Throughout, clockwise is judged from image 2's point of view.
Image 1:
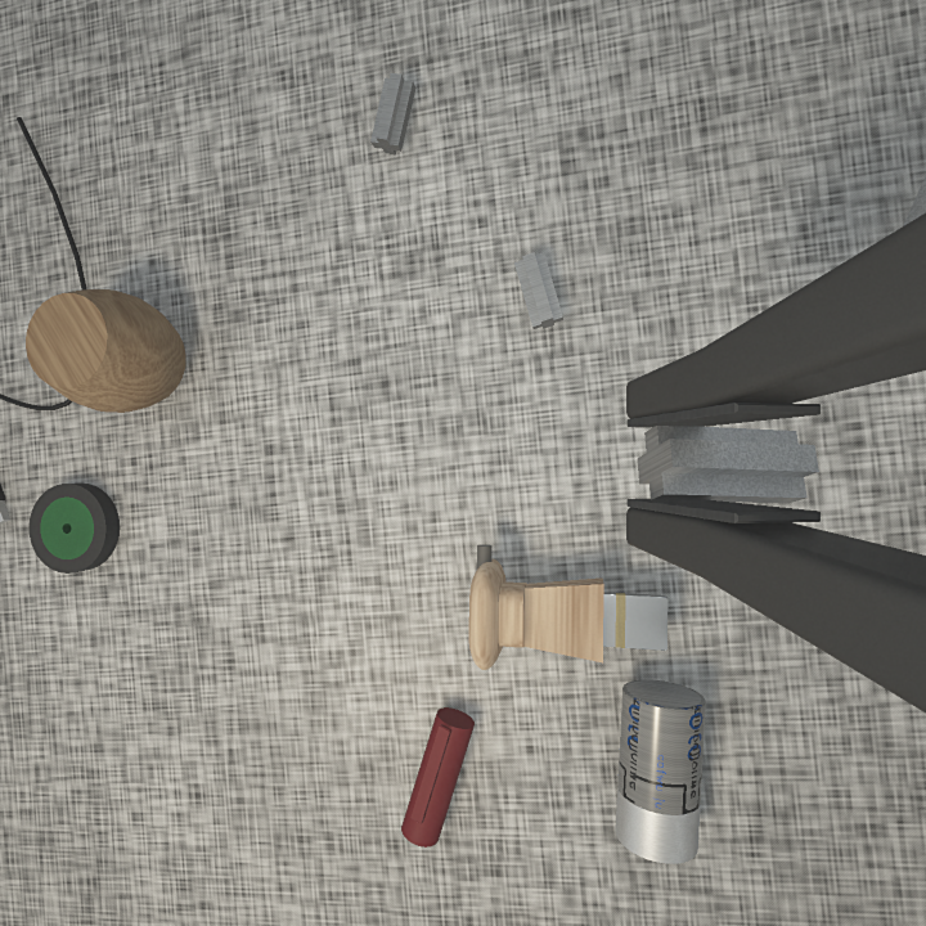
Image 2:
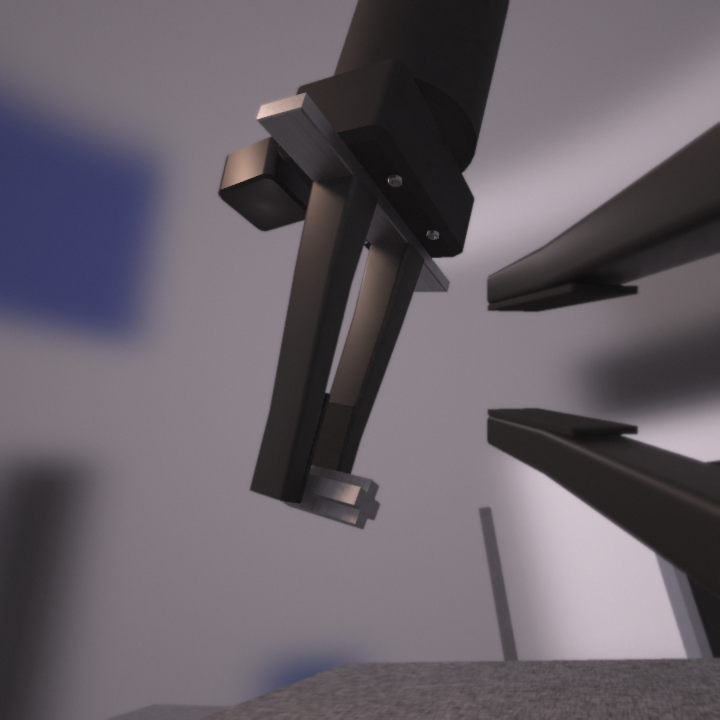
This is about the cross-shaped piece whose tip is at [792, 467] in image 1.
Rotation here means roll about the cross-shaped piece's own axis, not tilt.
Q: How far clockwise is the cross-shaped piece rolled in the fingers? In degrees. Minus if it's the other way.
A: +15

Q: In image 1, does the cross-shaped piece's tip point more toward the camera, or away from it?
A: Away
